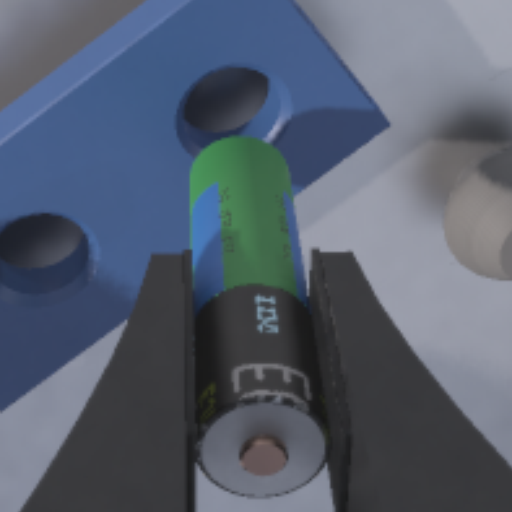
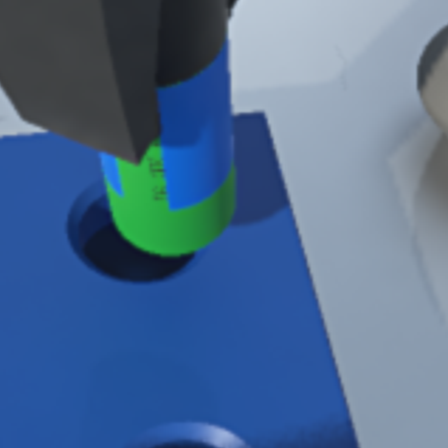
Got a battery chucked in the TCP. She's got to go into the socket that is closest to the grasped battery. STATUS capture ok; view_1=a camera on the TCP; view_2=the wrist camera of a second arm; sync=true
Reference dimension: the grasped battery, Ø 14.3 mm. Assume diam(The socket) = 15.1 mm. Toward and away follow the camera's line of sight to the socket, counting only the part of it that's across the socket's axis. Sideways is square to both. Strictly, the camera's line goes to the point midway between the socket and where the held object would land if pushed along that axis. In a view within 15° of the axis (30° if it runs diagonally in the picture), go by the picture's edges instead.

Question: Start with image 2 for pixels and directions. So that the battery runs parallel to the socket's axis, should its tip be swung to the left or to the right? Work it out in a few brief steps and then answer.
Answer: Tip at (173, 201)
20 mm back along its center line: (160, 102)
If it were straight, that would be at (180, 77)
The difference has a component of 18.8 px to the left
At about 9.77 px/mm, that's 18.8 / 9.77 = 1.9 mm
Its tail end leans asin(1.9 / 20) = 5° that way, so its tip points to the right
=> left

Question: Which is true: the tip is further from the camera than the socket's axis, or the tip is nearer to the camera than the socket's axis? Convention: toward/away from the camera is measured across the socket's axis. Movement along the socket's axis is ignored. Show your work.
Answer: Image 2: tip at (173, 201), socket at (139, 225)
Image 1: tip at (239, 177), socket at (234, 116)
Let g be the gap along the axis, d the offset away from image 2's camera, and s the offset to the right in image 2
s ≈ 3.9 mm
In image 2 it looks 2.8 mm out along the axis: 0.63 g + 0.78 d - 0.01 s = 2.8
In image 1 it looks -3.0 mm across the axis (right is positive): 1.0 d + 0.07 s = -3.0
Solving: g = 8.6 mm, d = -3.3 mm
=> nearer

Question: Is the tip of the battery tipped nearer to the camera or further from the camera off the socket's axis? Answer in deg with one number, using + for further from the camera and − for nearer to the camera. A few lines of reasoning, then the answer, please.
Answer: If it were straight, the battery would be seen about 40° from end-on
It's seen about 31° from end-on
Its tail end leans 40 - 31 = 9° nearer to the camera, so its tip points further from the camera
=> 9
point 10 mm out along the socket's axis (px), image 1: (251, 153)
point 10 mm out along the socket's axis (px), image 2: (141, 171)
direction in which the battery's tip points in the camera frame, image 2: [0.14, 0.50, 0.86]
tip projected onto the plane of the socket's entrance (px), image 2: (170, 247)
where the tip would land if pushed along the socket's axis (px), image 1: (225, 144)

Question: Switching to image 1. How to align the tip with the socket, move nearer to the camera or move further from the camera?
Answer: nearer
